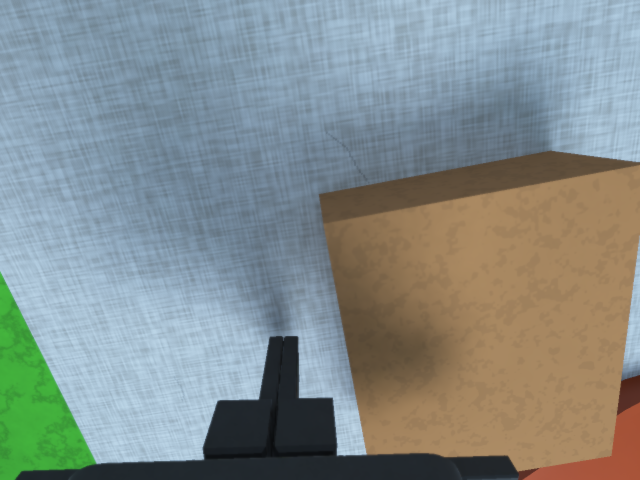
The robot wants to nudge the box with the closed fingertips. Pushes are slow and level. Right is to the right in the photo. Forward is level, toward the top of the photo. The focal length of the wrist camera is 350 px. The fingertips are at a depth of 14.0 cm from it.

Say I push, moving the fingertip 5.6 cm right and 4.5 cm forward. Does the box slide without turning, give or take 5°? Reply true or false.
false
